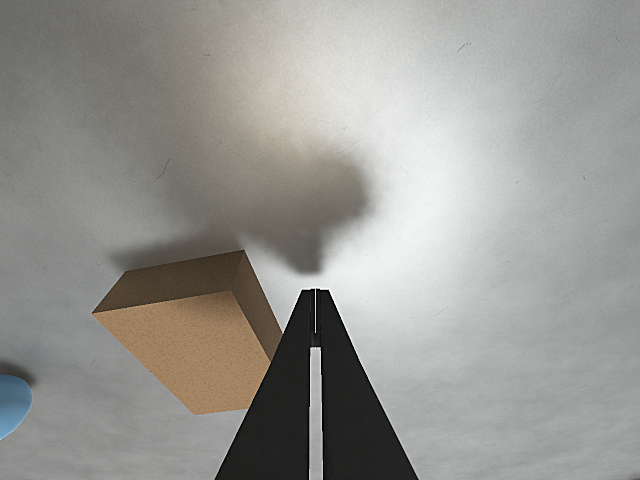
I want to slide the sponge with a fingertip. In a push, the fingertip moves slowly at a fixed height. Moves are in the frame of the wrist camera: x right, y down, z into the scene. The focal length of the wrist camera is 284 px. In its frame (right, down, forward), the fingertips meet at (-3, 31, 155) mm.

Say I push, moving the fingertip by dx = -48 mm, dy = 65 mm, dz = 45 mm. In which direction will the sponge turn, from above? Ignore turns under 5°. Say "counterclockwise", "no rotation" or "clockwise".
clockwise
